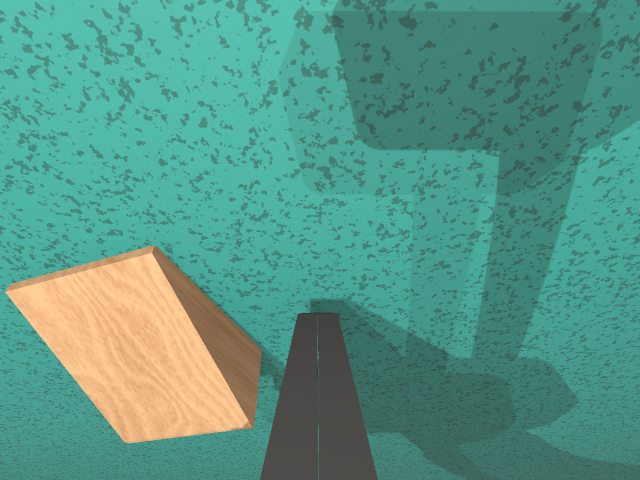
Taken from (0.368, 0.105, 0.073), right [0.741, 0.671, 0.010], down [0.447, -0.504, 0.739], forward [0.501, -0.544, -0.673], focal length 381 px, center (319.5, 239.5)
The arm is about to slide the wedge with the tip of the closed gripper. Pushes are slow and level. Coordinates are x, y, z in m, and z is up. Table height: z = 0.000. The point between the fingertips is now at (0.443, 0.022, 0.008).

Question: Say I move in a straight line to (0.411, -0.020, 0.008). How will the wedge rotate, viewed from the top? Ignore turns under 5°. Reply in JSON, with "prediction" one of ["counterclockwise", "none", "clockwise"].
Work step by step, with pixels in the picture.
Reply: The push goes from (317, 323) to (168, 338).
In the picture, it goes mostly left.
The center of mass is at (160, 358). Projected to the push's height, it's at (162, 353).
The push's line passes above the center of mass.
Pushing left, above the center of mass, turns it counterclockwise.
Answer: {"prediction": "counterclockwise"}
